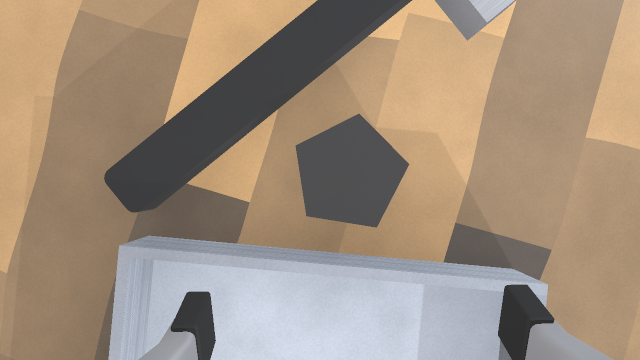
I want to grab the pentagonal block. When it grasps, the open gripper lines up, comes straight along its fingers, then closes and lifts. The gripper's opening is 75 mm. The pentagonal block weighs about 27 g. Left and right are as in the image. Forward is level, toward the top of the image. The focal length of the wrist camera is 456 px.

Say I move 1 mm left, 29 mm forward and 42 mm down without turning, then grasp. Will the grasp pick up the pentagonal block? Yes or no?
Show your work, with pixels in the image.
Open fingertips: [237, 197] and [449, 193]
Their height above the table: 32 mm
Way in: clear.
Between the pads: nothing. They close 5 mm short of it.
Answer: No

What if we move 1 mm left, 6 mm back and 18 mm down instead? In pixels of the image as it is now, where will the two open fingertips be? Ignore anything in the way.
[224, 317] and [473, 312]

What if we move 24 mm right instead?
[306, 316] and [592, 310]

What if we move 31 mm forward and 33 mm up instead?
[174, 207] and [569, 199]

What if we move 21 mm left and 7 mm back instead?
[133, 344] and [421, 338]

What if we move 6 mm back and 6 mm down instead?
[218, 333] and [491, 327]

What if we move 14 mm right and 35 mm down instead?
[279, 285] and [500, 280]

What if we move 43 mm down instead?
[240, 280] and [451, 276]
